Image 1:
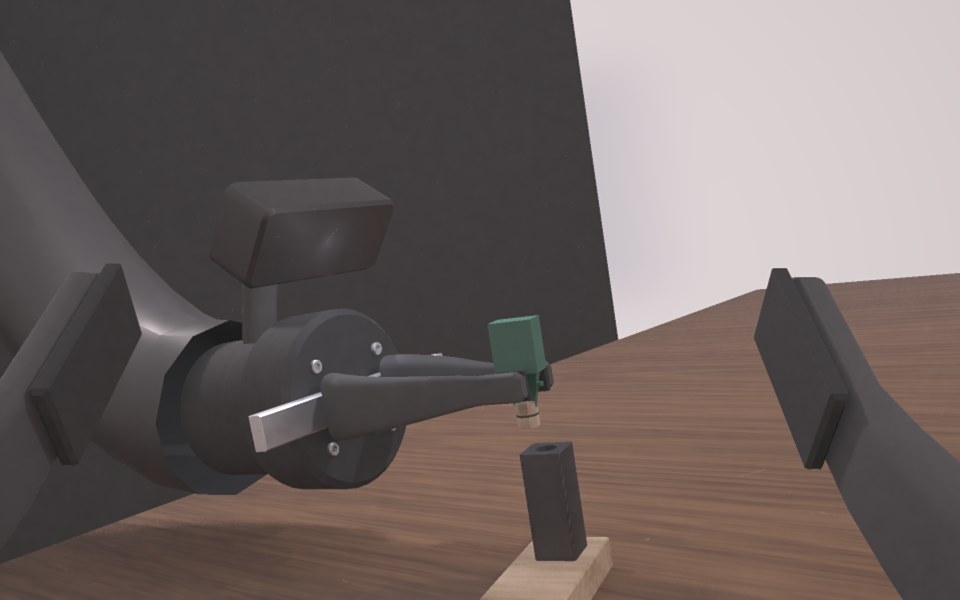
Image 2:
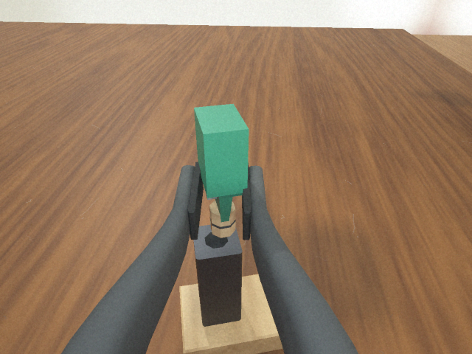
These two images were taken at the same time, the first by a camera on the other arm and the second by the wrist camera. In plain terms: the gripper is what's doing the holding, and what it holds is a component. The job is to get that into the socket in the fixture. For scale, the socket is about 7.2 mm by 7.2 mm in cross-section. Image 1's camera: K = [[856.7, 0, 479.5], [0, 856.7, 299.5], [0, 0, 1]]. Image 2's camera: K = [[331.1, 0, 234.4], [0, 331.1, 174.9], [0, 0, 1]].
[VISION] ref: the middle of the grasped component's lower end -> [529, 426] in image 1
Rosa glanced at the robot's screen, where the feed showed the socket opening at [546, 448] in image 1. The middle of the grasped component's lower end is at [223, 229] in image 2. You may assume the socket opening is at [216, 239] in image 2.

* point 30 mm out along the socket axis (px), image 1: [533, 360]
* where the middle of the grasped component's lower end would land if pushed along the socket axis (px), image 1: [532, 450]

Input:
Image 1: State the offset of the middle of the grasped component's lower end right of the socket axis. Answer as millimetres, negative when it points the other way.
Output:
-4.5

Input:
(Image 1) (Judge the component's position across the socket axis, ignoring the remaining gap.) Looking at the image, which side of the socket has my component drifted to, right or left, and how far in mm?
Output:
Left, 4.5 mm
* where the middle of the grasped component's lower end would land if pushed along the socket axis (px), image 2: [223, 248]
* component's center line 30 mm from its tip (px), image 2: [220, 141]
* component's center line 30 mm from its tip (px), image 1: [516, 338]
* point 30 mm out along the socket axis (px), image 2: [212, 160]
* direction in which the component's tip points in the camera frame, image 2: [0.00, 0.82, 0.57]

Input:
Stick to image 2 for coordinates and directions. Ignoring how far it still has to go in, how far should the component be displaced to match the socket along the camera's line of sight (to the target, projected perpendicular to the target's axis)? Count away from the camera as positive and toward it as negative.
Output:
+3.9 mm

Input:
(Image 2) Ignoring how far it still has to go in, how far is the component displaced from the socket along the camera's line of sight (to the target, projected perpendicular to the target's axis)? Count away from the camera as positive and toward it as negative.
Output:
-3.9 mm
